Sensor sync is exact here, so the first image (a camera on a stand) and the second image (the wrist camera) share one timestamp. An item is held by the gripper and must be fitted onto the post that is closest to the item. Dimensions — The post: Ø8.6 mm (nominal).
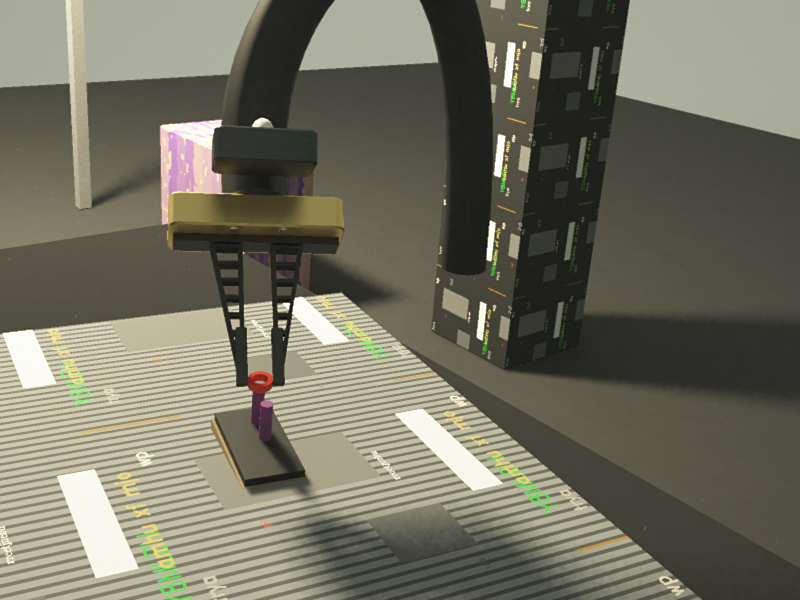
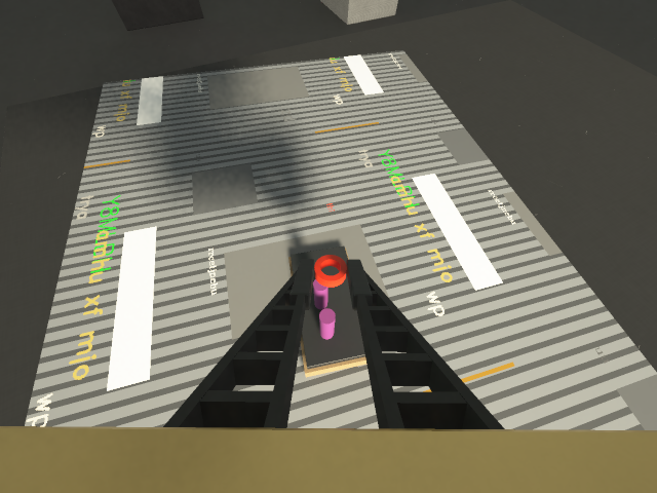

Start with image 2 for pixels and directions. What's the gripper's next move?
Tilt the item's back end 6° toward the camera, pivoting on its leading end. Shift the item 5 mm left and 1 mm away from the camera. Then guide it straight on.
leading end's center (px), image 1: (260, 385)
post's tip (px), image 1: (266, 403)
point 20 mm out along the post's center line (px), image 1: (268, 378)
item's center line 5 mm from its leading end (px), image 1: (260, 379)
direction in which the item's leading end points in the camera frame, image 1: [-0.11, 0.83, 0.54]
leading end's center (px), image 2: (330, 274)
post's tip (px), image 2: (320, 284)
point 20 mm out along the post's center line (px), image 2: (320, 265)
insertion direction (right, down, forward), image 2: [-0.01, 0.58, 0.82]
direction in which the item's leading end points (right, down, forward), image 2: [-0.03, 0.65, 0.76]
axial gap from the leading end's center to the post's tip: 14 mm
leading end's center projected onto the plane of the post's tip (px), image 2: (329, 285)
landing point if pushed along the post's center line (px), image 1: (259, 403)
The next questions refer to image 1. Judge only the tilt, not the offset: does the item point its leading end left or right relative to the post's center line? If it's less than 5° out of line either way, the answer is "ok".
ok
